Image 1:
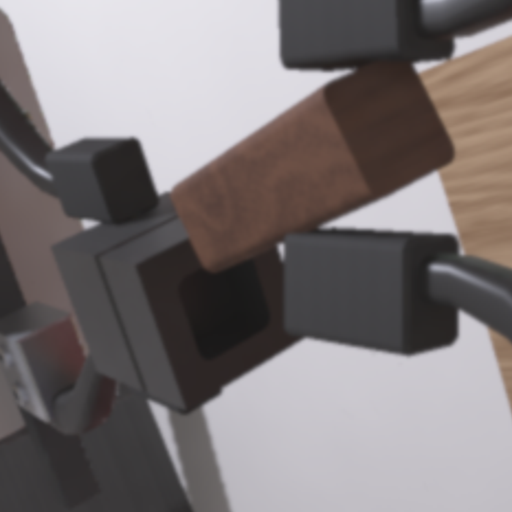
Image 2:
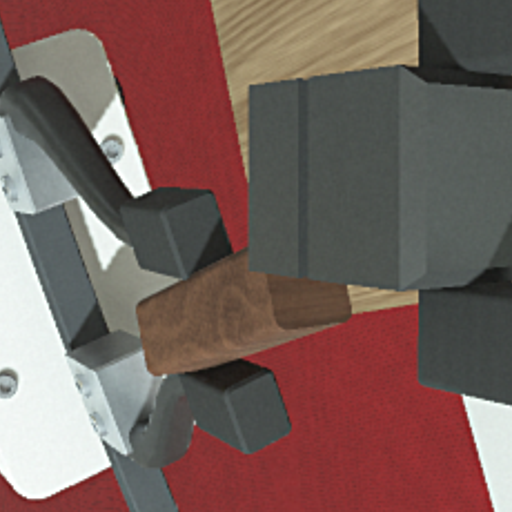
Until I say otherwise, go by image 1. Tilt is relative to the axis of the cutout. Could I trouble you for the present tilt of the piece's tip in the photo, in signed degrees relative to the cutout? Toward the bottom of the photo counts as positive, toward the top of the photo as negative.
+15°
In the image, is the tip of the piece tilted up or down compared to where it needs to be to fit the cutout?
down
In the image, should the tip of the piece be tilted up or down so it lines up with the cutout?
up
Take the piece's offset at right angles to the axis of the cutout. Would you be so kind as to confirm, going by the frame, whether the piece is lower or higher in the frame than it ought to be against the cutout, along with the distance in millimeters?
Higher, 9.8 mm
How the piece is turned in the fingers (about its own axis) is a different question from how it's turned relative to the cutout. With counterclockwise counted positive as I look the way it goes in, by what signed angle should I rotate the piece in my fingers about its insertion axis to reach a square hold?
-19°
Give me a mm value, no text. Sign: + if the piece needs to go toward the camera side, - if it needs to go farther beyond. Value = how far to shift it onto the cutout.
-5.0
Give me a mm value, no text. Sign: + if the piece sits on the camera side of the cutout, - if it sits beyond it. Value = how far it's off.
5.0
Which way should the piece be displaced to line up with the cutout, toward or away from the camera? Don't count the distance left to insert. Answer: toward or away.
away
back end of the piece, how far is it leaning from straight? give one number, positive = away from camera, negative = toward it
-10°
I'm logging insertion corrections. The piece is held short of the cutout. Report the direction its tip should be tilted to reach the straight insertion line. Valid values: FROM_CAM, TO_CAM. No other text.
TO_CAM
